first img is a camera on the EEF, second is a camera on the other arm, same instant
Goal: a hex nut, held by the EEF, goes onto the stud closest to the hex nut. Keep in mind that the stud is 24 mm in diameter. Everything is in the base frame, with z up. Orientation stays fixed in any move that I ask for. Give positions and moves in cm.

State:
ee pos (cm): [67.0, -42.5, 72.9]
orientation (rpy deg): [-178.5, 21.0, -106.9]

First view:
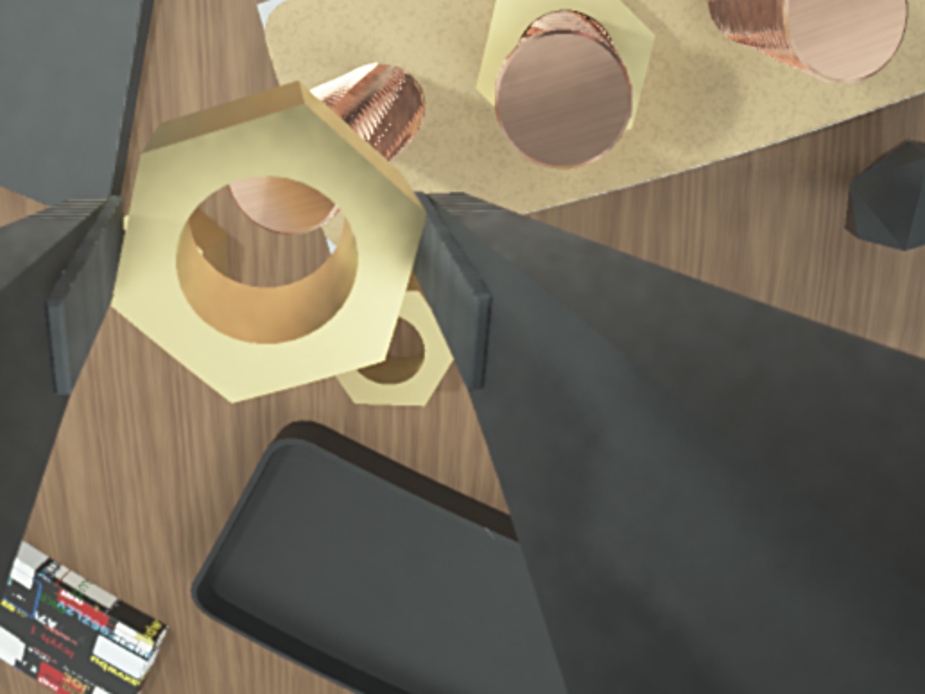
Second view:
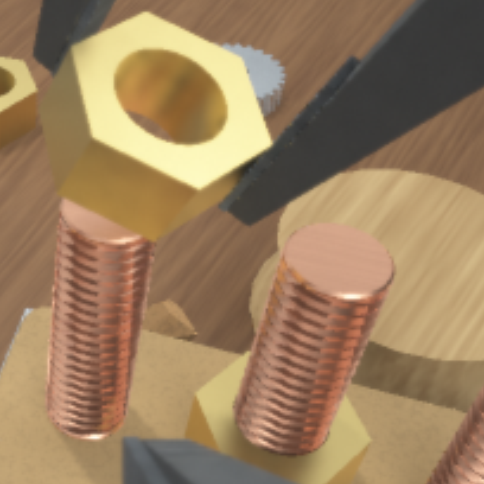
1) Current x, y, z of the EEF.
[67.0, -42.5, 72.9]

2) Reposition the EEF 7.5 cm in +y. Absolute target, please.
[67.0, -35.0, 72.9]
